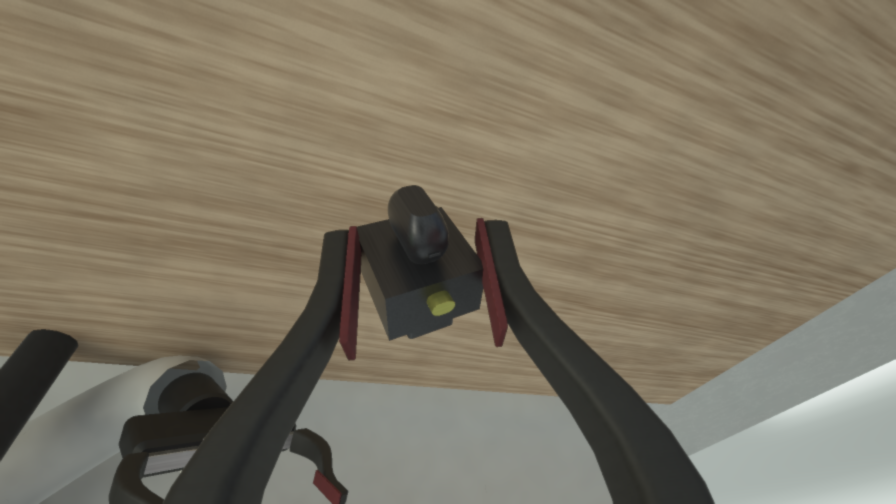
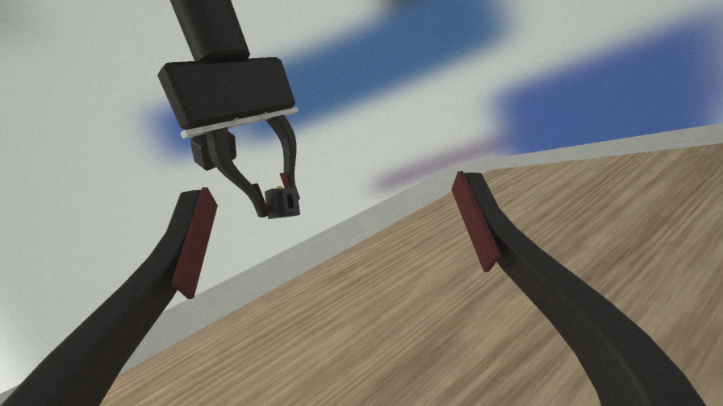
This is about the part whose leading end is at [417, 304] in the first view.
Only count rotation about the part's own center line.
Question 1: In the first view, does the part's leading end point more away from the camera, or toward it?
away
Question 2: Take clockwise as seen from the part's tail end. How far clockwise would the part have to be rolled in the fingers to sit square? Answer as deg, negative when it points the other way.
19
